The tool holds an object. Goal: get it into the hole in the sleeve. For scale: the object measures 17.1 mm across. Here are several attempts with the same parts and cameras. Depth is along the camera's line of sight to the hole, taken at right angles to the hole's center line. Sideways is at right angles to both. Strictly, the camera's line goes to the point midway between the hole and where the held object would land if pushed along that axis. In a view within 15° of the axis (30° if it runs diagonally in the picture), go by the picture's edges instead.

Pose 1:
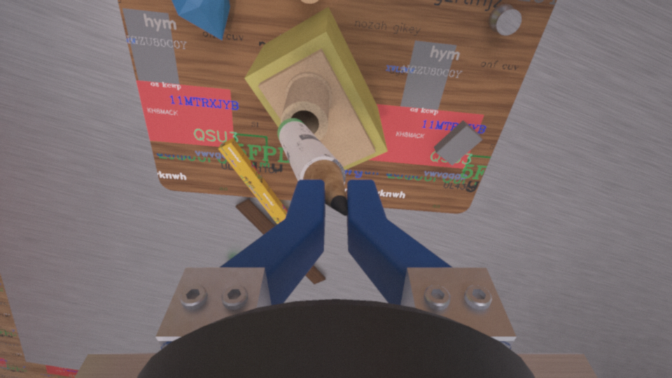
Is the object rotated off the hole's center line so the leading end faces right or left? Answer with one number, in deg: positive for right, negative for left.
-10

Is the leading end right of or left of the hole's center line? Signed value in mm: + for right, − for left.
-6

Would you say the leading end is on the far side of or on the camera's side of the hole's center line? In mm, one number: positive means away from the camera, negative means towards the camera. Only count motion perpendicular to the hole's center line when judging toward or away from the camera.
2

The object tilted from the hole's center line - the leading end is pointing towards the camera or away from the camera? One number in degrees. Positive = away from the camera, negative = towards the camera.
19

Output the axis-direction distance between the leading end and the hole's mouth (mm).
10 mm

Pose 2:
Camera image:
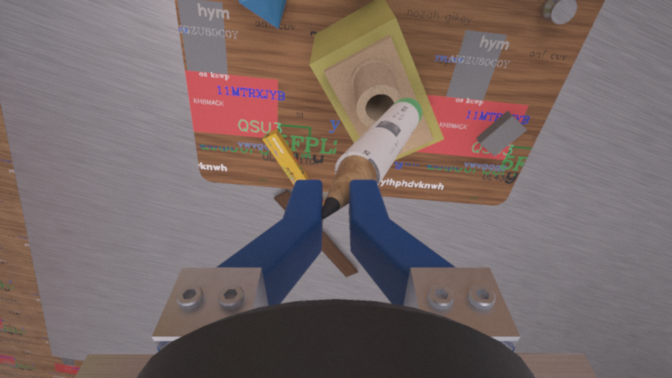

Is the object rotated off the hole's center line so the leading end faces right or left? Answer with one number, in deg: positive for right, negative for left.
17

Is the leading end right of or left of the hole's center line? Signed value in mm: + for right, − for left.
14

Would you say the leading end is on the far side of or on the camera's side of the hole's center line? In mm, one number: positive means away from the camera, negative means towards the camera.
-1

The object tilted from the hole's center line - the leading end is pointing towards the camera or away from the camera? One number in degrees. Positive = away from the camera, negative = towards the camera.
16

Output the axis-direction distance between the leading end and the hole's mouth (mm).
19 mm

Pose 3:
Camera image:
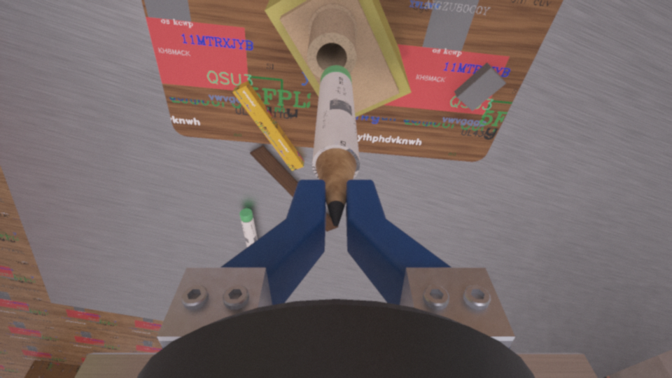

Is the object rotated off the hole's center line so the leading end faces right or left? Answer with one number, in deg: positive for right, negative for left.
0

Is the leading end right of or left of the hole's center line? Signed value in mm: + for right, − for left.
3

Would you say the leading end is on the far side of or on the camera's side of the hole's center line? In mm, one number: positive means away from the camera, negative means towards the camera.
4

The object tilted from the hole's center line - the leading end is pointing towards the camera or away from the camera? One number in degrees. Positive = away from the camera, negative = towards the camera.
7

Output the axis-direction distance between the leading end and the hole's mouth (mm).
18 mm

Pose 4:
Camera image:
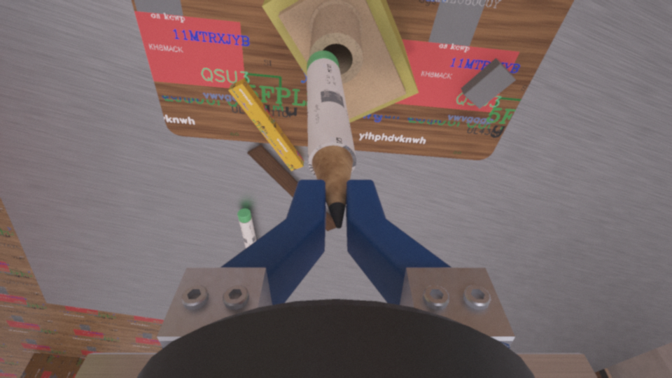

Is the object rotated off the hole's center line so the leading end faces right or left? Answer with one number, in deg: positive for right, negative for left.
-4

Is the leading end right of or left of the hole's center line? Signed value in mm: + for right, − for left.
-7

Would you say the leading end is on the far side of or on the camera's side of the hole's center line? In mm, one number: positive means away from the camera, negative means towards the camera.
3

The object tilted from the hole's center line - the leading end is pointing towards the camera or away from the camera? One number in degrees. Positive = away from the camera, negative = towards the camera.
4

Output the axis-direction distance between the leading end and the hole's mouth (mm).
1 mm

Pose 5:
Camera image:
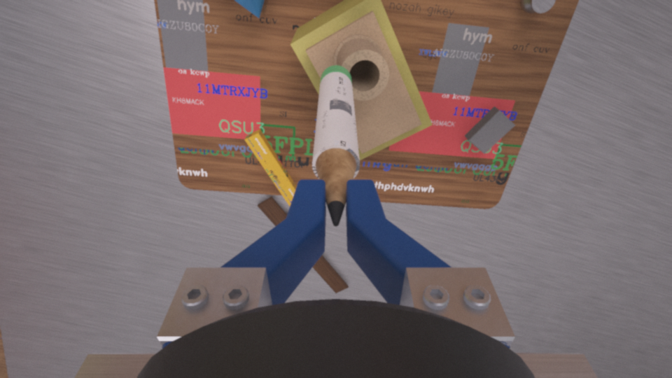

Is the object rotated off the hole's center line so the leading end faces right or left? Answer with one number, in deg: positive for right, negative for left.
2

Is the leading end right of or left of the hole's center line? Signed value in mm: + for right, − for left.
-17

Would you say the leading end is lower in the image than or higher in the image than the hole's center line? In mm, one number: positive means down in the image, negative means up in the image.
0

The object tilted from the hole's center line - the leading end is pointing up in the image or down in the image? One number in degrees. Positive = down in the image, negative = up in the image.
-6

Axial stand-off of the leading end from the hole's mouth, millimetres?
Unclear when looking along the axis: probably 2 to 25 mm. A look from the side would help.

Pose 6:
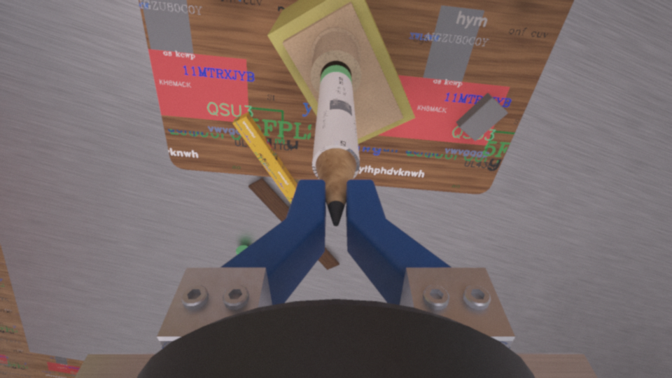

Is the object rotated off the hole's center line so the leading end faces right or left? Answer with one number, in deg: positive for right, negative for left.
0

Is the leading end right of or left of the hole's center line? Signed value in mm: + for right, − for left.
0

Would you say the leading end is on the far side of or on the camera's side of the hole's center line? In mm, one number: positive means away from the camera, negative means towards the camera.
0

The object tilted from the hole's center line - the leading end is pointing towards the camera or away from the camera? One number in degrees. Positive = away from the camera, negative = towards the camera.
0

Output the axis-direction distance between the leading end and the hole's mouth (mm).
6 mm

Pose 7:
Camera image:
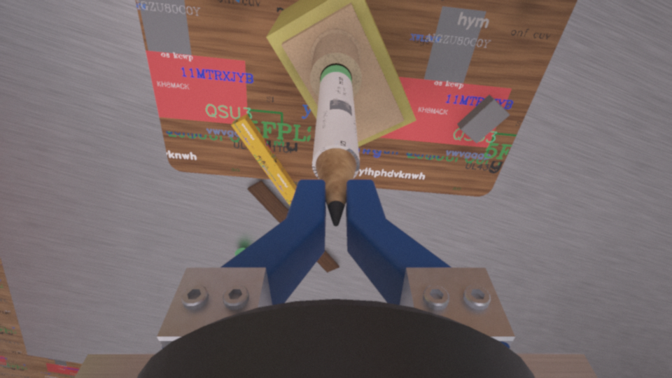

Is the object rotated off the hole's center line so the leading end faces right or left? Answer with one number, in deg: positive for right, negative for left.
0

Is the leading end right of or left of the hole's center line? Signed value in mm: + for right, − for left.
0

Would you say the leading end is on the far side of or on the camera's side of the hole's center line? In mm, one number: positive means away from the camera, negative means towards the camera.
0

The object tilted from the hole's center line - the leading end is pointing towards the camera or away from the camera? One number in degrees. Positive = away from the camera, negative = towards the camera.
0

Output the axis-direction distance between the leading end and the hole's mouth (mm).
1 mm

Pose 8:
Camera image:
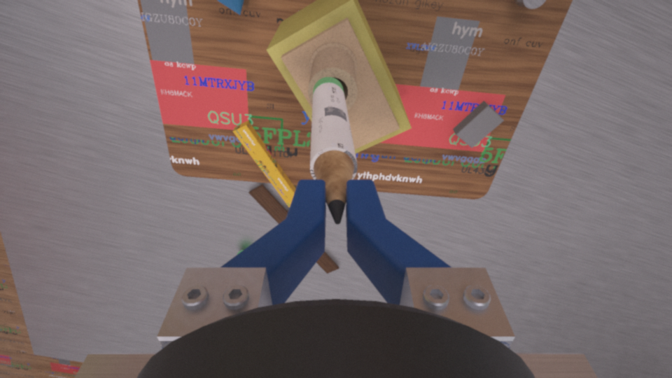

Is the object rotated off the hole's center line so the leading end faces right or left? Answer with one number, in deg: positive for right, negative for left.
-2

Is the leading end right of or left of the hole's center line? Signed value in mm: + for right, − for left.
-3

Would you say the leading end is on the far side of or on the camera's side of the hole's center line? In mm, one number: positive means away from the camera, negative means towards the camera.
-3

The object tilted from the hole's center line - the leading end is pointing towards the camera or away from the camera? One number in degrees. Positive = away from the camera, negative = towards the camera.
4

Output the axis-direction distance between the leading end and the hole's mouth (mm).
7 mm
